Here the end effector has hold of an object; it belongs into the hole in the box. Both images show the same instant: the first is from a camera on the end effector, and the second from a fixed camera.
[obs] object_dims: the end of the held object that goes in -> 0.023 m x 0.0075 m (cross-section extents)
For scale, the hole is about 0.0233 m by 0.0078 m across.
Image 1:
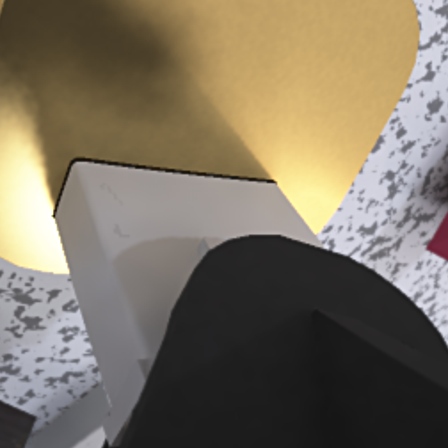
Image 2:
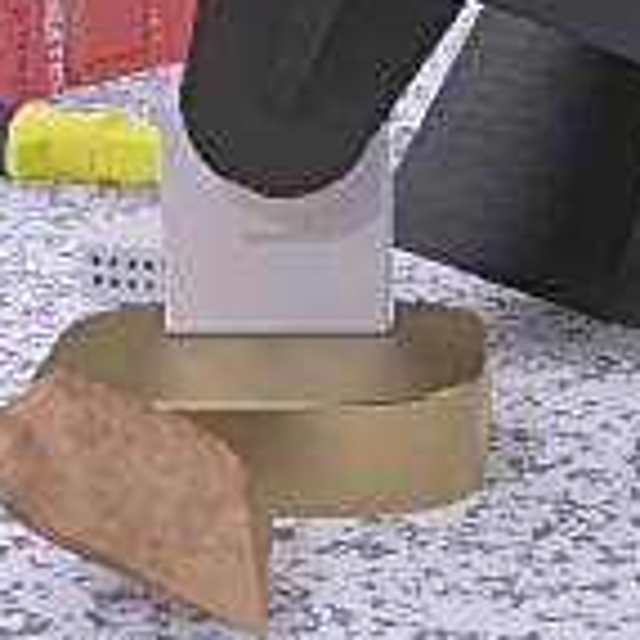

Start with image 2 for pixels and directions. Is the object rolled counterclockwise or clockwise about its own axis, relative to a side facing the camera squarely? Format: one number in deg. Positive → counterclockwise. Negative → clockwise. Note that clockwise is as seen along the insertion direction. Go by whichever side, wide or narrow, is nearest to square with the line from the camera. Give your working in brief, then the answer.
Across its leading end, its midline runs from [170, 325] to [392, 324]
Square to the camera, that would run from [169, 328] to [392, 321]
So it's rolled about 6° clockwise
Answer: -6
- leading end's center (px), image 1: [172, 202]
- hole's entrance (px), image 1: [171, 201]
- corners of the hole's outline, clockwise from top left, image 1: [71, 155], [279, 180], [250, 234], [49, 221]
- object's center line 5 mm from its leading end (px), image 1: [190, 235]
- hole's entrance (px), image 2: [281, 326]
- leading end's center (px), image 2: [281, 324]
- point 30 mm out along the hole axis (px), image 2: [271, 35]
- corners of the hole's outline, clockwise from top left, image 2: [174, 317], [396, 316], [391, 335], [164, 336]
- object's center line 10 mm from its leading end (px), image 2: [278, 229]
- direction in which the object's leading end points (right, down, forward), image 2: [0.02, 0.97, 0.25]
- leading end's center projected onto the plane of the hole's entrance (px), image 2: [281, 326]
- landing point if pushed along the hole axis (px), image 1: [171, 201]
